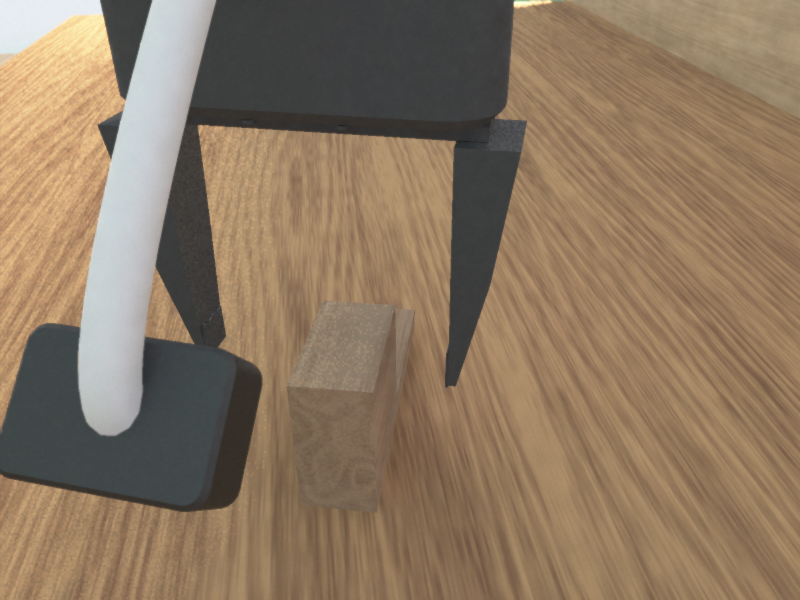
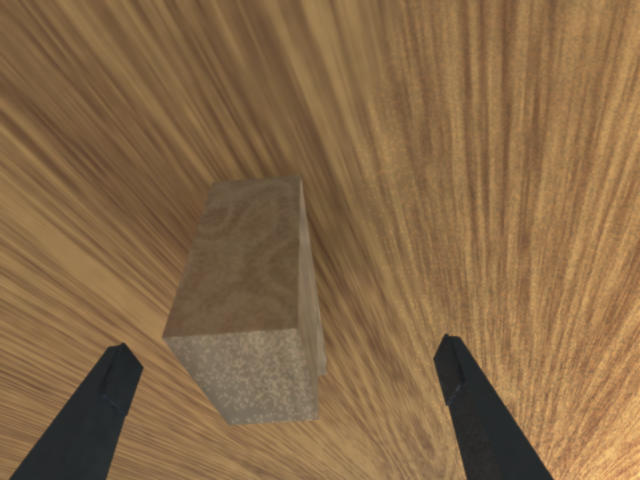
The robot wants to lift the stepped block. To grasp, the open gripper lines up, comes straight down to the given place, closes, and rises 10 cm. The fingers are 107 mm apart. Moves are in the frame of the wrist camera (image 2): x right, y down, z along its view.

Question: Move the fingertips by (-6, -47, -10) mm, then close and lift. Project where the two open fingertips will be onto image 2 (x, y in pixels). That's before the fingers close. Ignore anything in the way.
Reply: (99, 221) and (430, 213)

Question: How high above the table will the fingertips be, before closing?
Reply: 28 mm

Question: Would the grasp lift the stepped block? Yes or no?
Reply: Yes
